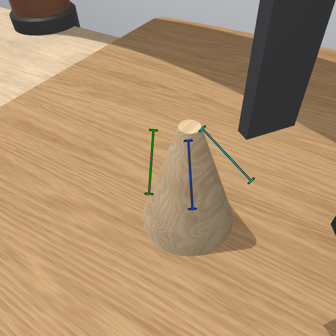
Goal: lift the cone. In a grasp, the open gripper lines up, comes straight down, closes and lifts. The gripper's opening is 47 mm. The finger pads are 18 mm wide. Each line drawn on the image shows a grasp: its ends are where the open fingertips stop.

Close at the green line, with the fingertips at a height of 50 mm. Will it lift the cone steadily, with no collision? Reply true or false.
false
